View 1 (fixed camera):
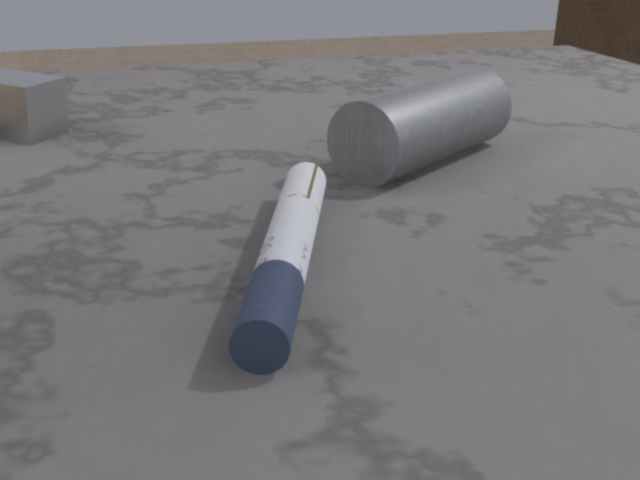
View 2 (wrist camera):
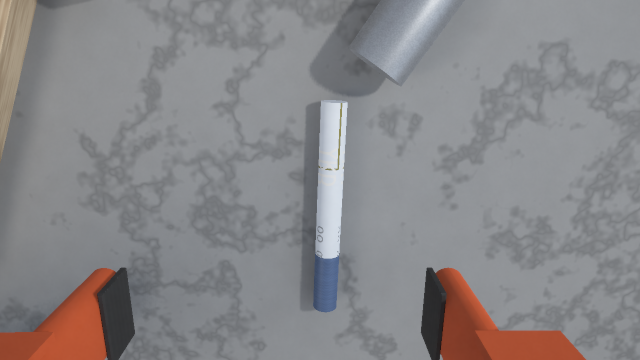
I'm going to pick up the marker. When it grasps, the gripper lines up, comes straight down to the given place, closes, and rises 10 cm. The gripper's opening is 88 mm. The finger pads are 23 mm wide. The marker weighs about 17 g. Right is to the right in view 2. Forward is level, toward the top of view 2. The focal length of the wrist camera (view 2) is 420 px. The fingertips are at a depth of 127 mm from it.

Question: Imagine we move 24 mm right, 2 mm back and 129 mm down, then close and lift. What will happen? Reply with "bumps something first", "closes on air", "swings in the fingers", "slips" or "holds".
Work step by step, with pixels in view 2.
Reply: Open fingertips: (261, 182) and (408, 182)
Their height above the table: 22 mm
Way in: clear.
Between the pads: nothing. They close 6 mm short of it.
Answer: closes on air
